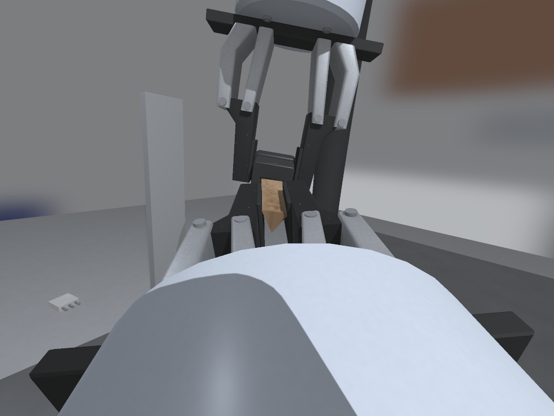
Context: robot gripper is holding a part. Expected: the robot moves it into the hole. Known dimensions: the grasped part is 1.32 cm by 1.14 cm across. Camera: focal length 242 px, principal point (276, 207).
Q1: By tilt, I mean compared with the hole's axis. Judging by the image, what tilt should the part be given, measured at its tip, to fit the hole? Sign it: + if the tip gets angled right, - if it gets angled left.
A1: 5°
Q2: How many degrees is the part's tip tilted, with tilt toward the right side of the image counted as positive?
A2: -5°
